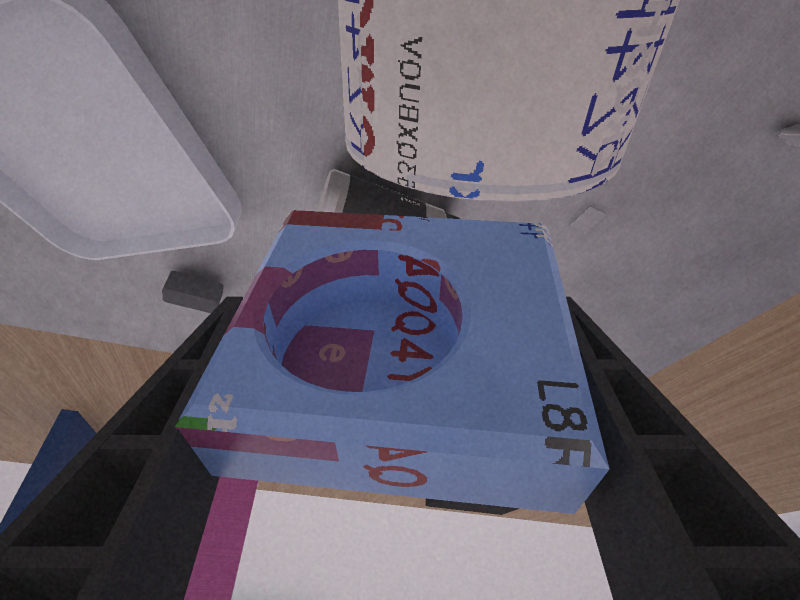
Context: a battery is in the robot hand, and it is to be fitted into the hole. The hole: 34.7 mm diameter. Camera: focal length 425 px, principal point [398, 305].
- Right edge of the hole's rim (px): [462, 305]

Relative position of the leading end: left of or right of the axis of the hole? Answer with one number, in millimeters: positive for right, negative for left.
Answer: 16.3

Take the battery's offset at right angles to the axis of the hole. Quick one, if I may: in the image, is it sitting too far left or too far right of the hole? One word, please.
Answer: right
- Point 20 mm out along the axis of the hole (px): [354, 202]

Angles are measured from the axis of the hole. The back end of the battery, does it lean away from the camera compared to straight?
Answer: Yes

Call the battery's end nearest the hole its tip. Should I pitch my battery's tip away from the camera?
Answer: Yes.

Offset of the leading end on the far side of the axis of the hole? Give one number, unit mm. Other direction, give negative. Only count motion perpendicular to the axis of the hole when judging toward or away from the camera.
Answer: -0.5

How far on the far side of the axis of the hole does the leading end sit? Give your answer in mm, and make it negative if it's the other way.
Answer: -0.5
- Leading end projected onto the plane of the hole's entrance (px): [457, 307]
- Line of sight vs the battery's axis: 72°
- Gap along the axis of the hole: 28.7 mm
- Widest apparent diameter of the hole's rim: 202 px
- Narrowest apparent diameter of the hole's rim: 141 px
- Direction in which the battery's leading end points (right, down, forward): [-0.02, 0.77, 0.64]

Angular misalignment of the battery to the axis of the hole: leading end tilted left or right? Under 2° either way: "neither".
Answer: neither

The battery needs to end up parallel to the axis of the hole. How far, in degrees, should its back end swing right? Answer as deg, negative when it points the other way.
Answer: -1
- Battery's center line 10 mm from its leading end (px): [491, 53]
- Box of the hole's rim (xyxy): [261, 244, 462, 386]
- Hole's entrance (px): [363, 303]
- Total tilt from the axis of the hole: 5°
